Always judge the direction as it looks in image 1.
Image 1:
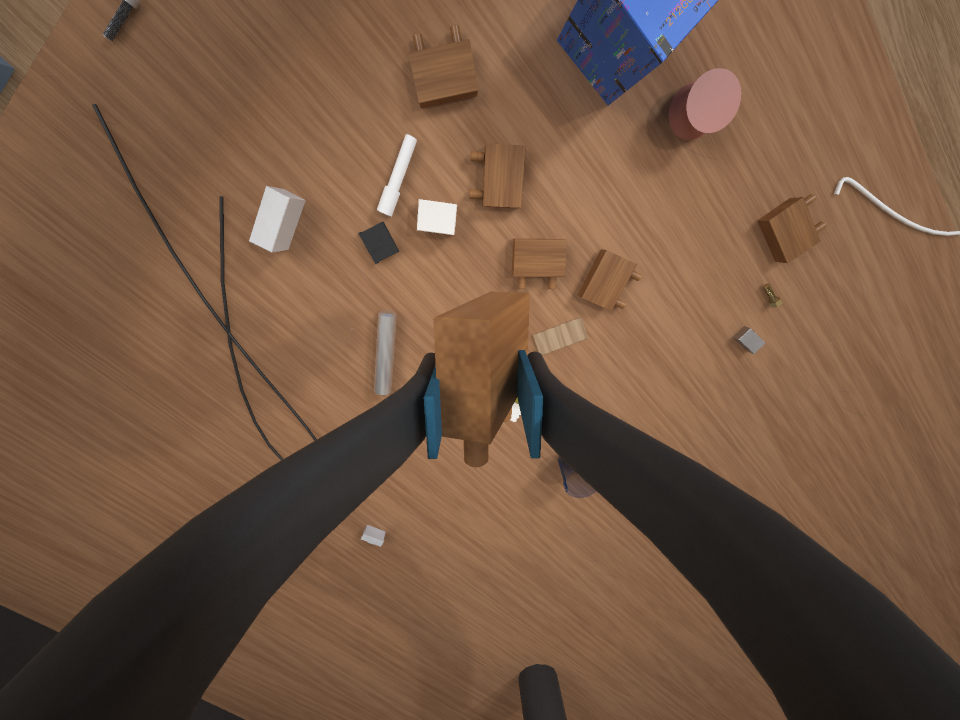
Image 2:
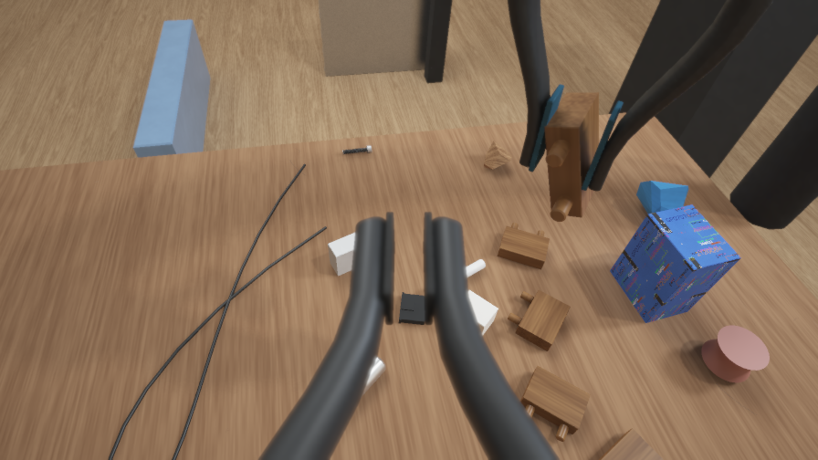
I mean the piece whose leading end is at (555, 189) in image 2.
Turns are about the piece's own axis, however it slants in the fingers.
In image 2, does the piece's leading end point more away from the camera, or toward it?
toward
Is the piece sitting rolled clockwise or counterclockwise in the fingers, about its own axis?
clockwise
